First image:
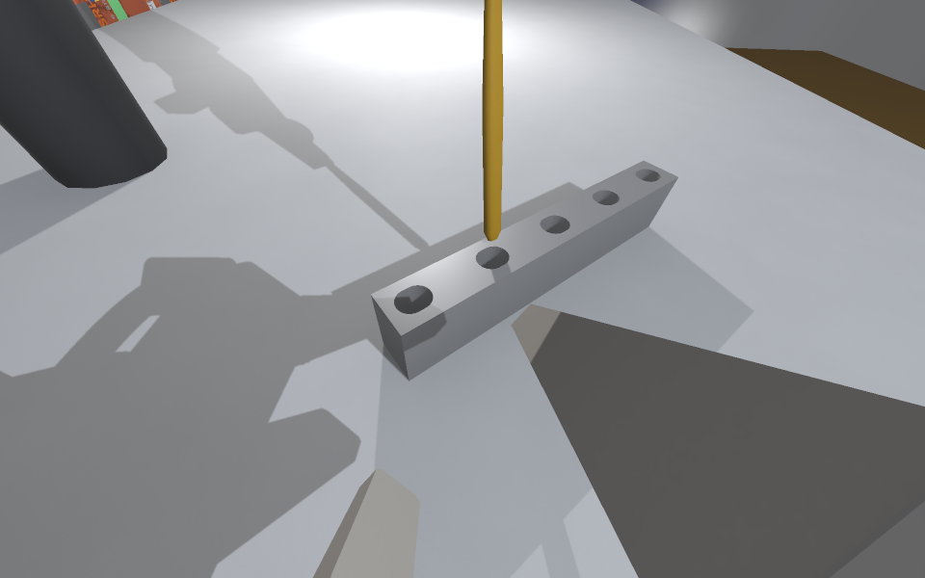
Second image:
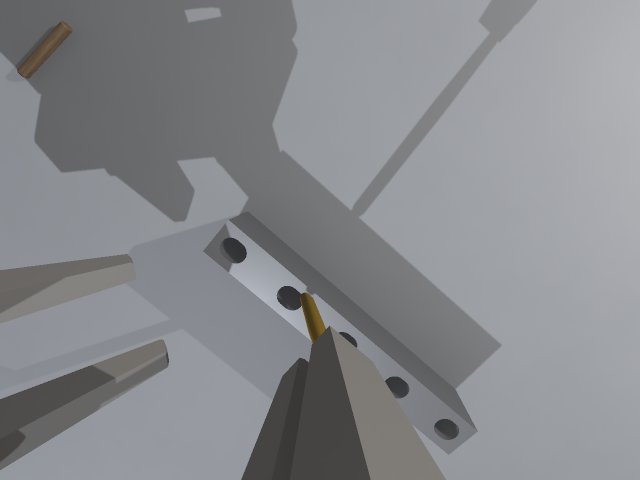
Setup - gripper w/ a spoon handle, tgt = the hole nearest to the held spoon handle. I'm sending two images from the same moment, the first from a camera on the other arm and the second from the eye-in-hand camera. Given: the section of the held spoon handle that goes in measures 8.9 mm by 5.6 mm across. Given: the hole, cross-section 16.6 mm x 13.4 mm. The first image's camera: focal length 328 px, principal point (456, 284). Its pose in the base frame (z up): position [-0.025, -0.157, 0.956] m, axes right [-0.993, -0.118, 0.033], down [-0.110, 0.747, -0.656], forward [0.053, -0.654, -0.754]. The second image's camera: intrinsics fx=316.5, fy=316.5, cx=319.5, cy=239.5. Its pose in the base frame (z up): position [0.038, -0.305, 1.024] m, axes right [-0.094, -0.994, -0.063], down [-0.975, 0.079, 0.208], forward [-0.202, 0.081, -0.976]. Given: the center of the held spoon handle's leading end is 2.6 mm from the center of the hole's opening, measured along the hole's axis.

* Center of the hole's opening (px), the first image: (492, 257)
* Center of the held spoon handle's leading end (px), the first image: (492, 238)
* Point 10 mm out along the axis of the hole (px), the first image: (495, 241)
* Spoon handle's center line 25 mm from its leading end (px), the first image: (492, 188)
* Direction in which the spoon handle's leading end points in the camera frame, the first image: [0.06, 0.80, 0.60]
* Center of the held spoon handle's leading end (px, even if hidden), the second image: (306, 297)
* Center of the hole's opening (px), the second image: (289, 298)
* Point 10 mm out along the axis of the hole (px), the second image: (287, 305)
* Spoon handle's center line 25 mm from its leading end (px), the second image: (310, 309)
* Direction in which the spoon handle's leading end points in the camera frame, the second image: [-0.13, -0.07, 0.99]
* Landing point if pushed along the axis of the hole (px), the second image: (306, 295)
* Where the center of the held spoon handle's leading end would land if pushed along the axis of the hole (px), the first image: (491, 242)
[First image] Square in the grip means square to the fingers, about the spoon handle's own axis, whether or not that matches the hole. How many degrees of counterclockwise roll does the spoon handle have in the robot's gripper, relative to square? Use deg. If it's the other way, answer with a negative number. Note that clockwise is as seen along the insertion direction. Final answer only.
0
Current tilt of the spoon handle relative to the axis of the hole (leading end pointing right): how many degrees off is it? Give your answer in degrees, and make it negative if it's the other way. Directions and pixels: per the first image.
+8
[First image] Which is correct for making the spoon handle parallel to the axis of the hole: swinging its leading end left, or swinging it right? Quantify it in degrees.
8 degrees left
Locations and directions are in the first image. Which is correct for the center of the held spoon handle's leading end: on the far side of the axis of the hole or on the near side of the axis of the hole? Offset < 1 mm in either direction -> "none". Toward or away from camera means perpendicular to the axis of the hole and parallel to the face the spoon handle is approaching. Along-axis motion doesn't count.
Far side
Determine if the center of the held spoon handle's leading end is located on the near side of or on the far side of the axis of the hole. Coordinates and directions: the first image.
Far side
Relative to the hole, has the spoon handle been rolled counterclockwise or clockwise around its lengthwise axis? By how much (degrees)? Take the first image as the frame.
0 degrees
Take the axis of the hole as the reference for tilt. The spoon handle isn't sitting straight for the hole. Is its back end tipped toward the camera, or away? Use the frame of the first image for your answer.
Away
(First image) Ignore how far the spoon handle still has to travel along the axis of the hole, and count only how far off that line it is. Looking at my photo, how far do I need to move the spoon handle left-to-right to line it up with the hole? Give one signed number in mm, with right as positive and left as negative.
+1.5 mm
